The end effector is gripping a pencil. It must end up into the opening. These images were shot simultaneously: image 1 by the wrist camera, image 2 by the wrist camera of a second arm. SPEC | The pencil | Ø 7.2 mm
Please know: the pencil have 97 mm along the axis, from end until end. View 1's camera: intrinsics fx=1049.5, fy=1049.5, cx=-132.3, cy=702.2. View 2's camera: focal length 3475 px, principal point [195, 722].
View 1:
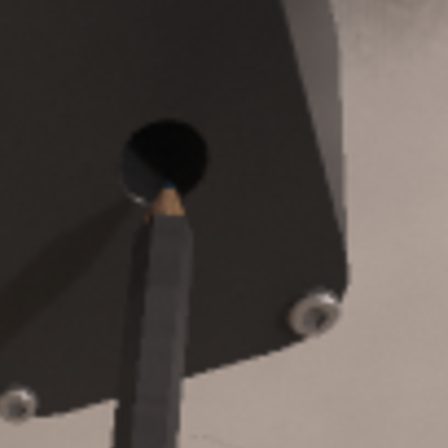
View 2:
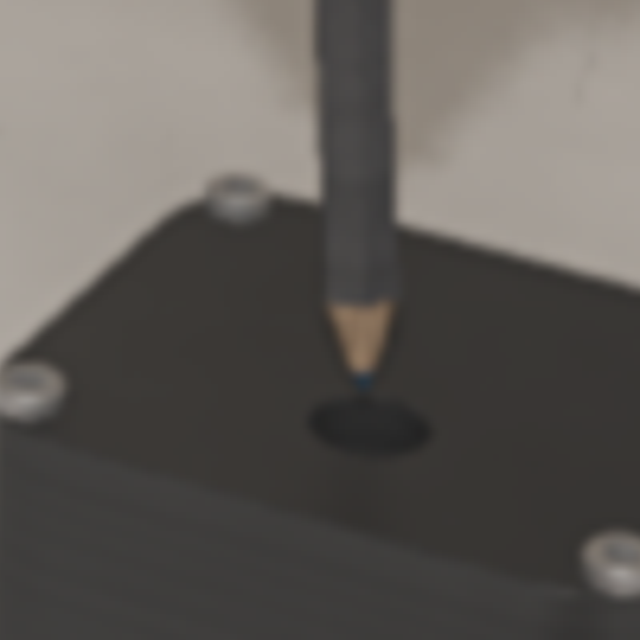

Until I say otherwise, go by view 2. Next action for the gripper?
Swing the pencil's tail end 7° to the right and 6° nearer to the camera, pivoting on its leading end. Then push it straight in.
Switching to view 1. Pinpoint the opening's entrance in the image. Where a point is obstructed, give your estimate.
[162, 164]
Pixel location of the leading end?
[168, 183]
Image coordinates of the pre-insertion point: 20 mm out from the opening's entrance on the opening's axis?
[151, 258]
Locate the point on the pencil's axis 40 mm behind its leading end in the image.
[145, 437]
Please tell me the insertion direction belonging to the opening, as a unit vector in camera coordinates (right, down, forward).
[0.22, -0.82, 0.52]
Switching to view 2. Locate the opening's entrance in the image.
[370, 424]
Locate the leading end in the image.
[363, 389]
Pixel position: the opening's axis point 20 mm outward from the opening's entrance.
[392, 222]
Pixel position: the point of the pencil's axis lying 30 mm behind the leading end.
[354, 62]
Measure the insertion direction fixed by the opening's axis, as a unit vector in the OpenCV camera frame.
[-0.07, 0.82, 0.57]
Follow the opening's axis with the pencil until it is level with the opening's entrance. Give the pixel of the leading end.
[359, 425]
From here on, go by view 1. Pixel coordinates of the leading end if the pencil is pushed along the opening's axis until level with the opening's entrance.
[170, 167]
